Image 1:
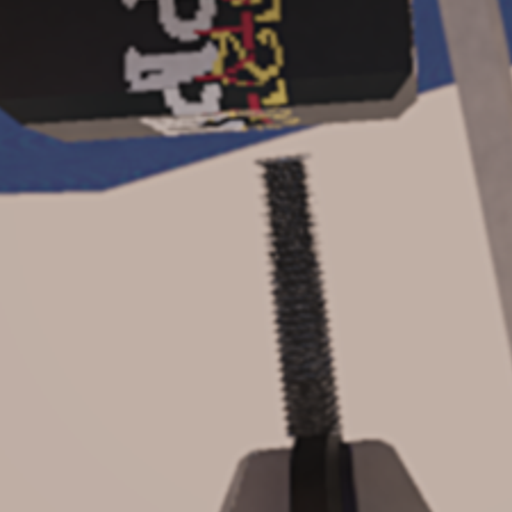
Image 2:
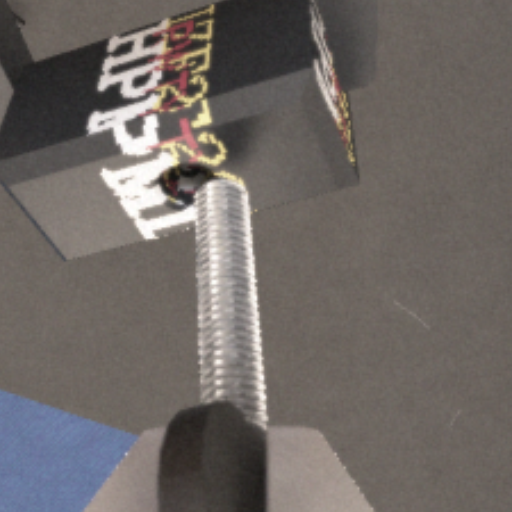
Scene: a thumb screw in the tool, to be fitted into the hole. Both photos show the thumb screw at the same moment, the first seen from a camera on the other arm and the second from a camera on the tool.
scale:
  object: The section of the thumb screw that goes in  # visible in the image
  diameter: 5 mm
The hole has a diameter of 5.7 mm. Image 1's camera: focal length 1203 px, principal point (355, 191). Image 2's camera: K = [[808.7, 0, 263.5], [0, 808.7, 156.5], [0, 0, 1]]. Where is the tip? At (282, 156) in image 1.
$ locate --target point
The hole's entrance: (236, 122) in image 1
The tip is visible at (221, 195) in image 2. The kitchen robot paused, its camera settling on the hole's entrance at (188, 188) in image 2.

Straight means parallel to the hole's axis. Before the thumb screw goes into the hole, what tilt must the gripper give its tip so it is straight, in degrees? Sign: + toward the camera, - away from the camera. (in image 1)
-5°
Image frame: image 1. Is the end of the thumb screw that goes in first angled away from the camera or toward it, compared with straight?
toward
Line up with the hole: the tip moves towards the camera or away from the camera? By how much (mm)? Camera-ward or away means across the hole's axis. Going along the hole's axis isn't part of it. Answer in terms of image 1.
Away, 1.5 mm
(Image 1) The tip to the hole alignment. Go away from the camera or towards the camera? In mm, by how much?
Away, 1.5 mm
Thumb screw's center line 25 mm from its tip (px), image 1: (317, 458)
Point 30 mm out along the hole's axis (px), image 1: (254, 487)
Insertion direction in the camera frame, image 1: [-0.06, -1.00, 0.08]
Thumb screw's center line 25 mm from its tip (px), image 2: (236, 464)
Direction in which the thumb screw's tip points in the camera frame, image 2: [-0.08, -0.71, 0.69]
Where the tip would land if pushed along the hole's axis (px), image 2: (222, 171)
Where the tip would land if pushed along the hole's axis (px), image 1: (280, 117)
